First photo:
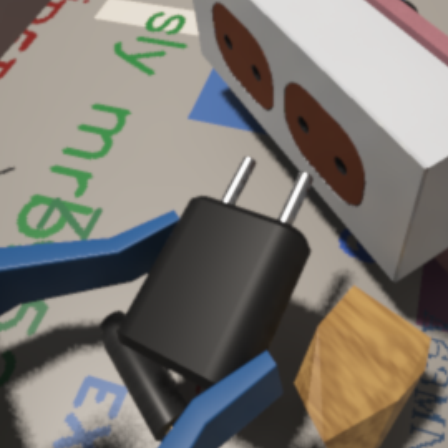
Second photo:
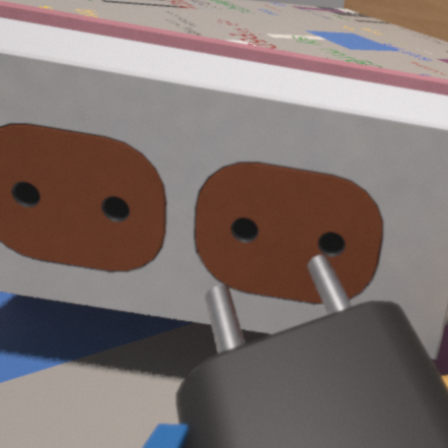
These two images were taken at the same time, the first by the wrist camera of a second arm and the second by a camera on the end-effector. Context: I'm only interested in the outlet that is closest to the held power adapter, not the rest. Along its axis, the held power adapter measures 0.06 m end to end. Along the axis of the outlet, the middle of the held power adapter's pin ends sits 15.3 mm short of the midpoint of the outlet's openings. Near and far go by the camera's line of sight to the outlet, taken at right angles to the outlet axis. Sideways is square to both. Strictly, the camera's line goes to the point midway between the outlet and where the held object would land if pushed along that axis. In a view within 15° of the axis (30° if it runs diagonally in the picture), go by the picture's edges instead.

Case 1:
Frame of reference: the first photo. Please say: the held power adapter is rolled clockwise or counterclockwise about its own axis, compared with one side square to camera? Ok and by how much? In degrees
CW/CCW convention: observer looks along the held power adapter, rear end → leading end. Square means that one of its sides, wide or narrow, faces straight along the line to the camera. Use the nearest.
counterclockwise, 29°
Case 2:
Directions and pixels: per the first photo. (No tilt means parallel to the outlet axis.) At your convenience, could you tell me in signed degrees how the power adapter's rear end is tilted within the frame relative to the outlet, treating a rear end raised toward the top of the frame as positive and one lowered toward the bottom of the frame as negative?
-32°
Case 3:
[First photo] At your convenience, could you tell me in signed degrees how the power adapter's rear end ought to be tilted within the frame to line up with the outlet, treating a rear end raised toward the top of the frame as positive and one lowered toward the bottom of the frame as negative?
+32°
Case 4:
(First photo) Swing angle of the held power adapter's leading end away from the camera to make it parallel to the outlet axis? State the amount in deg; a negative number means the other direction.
-7
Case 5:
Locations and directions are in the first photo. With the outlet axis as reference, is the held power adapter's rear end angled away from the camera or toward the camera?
toward
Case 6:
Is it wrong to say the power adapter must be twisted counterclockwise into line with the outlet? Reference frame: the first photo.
Yes
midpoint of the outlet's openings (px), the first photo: (321, 144)
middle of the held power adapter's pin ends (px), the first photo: (278, 167)
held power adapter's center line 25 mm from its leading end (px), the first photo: (239, 244)
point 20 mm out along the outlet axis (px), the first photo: (264, 175)
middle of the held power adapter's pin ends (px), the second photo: (269, 276)
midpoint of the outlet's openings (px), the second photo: (288, 237)
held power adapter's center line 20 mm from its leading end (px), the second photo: (301, 365)
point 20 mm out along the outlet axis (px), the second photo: (262, 292)
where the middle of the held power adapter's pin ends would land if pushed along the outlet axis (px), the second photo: (287, 236)
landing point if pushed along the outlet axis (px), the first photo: (321, 144)
